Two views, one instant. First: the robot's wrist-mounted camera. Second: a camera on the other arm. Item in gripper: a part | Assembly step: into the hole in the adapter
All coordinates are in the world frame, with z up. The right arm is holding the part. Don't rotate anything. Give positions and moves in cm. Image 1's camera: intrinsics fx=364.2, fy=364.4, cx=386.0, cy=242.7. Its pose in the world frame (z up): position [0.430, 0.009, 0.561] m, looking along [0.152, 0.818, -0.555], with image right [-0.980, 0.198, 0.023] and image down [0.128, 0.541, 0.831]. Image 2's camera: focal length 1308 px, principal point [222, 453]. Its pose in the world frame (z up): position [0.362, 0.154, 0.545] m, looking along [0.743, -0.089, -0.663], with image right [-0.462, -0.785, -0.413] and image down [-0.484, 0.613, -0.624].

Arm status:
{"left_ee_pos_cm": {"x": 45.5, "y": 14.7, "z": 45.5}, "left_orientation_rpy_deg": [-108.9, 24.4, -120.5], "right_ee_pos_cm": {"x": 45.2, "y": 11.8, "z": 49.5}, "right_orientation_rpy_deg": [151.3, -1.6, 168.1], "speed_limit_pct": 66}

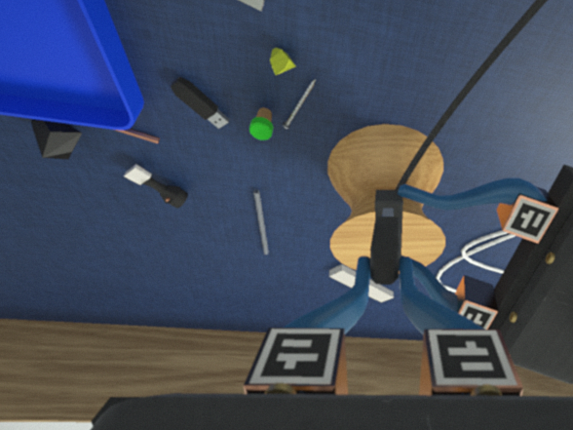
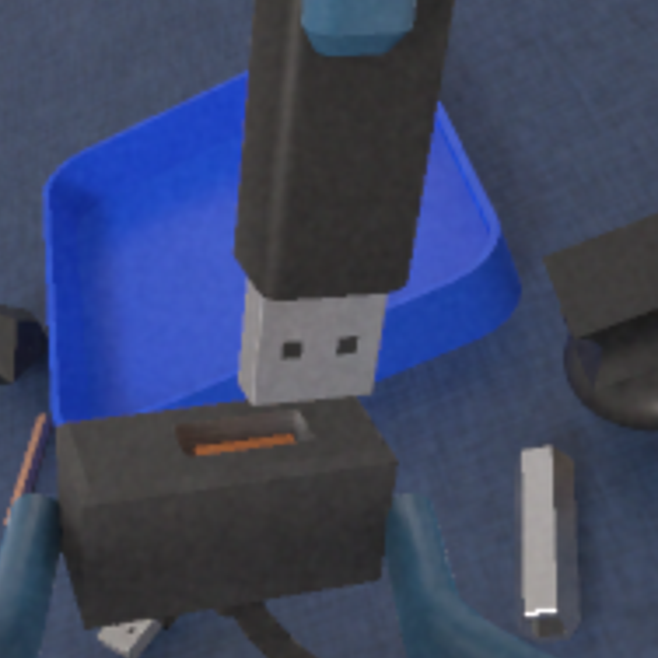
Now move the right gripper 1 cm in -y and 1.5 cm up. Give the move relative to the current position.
{"x": 0.0, "y": -1.0, "z": 1.5}
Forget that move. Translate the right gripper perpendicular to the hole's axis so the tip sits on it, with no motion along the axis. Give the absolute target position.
{"x": 45.3, "y": 12.3, "z": 49.8}
